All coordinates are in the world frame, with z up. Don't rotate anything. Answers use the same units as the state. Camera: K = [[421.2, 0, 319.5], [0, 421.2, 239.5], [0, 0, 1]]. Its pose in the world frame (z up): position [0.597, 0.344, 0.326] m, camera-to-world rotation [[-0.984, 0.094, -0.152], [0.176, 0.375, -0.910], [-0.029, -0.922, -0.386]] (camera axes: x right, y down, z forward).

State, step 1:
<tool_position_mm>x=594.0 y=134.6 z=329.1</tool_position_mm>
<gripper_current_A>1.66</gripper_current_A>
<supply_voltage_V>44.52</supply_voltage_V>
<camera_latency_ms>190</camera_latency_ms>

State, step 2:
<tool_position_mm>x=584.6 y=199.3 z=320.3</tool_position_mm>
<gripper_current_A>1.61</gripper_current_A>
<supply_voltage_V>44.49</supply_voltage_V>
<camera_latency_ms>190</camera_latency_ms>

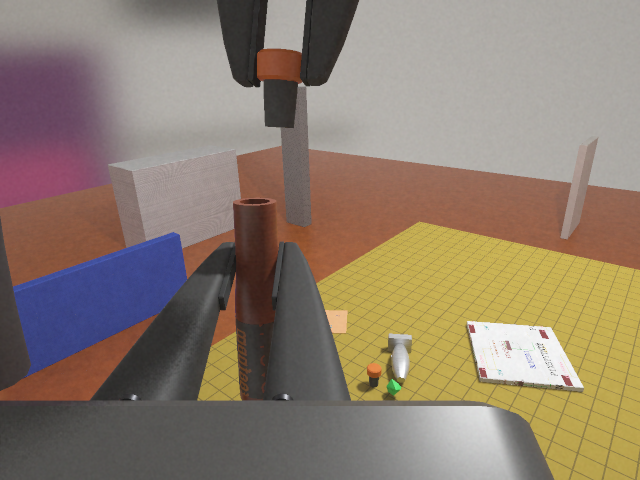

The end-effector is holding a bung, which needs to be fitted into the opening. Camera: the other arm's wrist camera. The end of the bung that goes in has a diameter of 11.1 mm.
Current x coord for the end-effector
584.6 mm
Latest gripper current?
1.61 A
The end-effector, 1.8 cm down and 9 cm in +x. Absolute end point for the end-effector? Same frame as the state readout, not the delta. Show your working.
Now at x=584.6 y=199.3 z=320.3
Move by x=90.0 y=0.0 z=-18.0
x: 584.6 + 90.0 = 674.6
y: 199.3 + 0.0 = 199.3
z: 320.3 - 18.0 = 302.3
So: x=674.6 y=199.3 z=302.3
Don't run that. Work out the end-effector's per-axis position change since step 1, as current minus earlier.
x=-9.4 y=64.7 z=-8.8
